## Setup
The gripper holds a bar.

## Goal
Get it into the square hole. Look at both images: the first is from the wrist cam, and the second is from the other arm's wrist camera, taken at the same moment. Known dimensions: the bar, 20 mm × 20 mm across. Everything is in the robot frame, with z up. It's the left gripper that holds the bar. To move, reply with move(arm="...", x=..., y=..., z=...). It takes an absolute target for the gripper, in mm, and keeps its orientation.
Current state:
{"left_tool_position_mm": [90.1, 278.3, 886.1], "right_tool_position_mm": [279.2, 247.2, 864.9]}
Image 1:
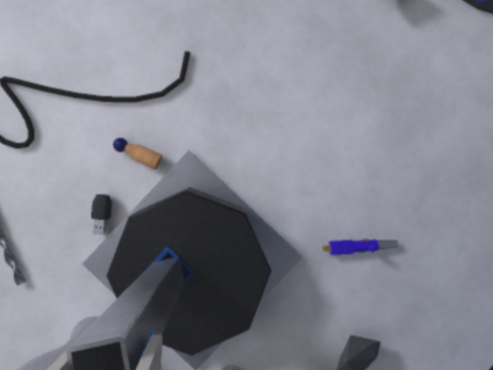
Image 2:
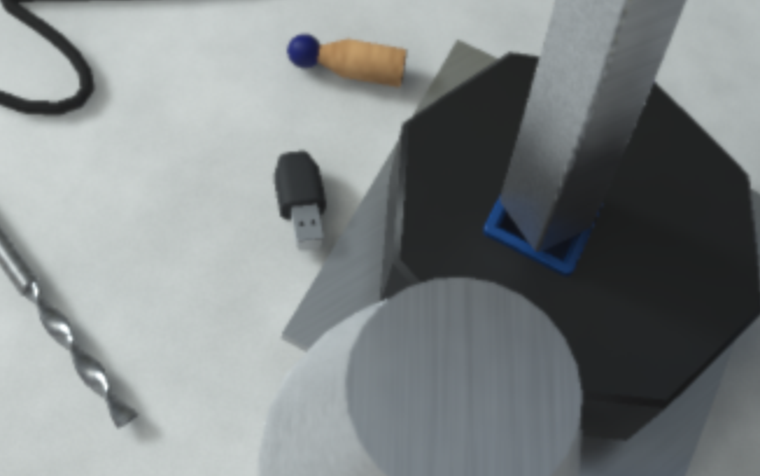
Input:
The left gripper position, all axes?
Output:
[90.1, 278.3, 886.1]

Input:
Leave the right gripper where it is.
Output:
move(arm="right", x=279.2, y=247.2, z=864.9)
